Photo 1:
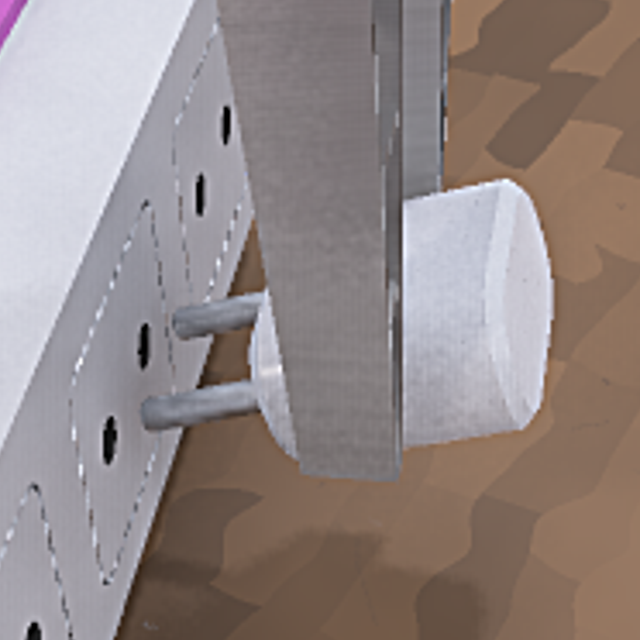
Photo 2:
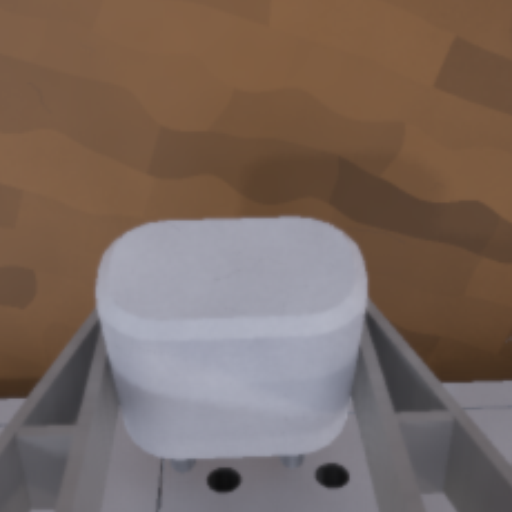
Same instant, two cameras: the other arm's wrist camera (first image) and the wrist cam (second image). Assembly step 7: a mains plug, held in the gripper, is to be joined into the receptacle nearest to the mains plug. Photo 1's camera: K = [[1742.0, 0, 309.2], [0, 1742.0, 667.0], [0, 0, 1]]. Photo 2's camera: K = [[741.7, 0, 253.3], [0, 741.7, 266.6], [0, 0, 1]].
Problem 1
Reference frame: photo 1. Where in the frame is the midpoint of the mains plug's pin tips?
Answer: (162, 369)
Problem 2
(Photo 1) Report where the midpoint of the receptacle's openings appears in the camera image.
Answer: (127, 392)
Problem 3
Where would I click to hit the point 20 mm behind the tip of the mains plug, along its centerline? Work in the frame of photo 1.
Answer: (303, 342)
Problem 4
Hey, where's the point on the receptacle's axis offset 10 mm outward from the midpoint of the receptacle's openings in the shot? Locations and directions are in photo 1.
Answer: (203, 397)
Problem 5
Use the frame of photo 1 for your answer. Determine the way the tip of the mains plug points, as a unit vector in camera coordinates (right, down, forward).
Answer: [-0.93, 0.11, 0.36]
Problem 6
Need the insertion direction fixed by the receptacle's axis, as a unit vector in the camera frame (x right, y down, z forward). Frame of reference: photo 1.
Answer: [-0.98, -0.09, 0.15]
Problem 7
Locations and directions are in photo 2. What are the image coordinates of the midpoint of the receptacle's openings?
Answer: (278, 477)
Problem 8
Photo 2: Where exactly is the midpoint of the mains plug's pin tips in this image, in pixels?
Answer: (237, 460)
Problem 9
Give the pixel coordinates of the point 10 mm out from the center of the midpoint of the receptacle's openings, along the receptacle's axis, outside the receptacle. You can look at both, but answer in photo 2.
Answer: (278, 434)
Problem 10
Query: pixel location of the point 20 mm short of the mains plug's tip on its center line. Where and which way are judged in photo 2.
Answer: (235, 396)
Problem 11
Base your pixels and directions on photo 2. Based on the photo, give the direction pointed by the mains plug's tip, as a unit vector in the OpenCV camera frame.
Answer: [0.00, 0.69, 0.73]
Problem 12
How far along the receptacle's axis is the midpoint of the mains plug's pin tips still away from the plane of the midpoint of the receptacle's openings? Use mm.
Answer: 2.8 mm
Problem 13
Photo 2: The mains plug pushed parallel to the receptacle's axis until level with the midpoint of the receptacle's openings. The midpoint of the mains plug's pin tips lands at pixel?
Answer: (238, 472)
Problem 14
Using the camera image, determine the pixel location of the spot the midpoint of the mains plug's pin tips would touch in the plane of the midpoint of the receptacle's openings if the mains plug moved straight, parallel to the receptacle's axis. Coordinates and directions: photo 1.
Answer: (141, 368)
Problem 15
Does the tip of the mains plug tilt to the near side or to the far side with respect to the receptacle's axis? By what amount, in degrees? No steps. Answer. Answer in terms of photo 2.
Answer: 17 degrees to the far side
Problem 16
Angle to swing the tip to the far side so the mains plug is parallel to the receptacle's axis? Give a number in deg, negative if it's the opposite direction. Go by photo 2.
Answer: -17
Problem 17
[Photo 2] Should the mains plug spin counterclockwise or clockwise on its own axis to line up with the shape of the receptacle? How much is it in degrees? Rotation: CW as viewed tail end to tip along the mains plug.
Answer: 0 degrees
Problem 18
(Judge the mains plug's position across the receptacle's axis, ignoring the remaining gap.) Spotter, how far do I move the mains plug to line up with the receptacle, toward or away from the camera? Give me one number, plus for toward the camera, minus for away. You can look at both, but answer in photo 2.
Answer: +1.4 mm
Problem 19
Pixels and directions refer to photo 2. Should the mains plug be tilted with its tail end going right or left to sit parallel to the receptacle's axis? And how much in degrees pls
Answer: 1 degree left
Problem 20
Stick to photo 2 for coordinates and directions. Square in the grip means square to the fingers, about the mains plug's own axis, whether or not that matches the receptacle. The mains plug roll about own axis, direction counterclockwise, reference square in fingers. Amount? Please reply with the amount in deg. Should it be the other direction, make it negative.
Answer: 0
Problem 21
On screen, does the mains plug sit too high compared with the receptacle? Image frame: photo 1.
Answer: Yes
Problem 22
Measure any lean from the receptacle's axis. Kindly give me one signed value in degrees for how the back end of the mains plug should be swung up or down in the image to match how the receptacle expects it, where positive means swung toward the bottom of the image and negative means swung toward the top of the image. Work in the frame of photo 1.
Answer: +13°
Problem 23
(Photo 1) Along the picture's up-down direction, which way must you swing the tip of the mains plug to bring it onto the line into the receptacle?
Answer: Upward
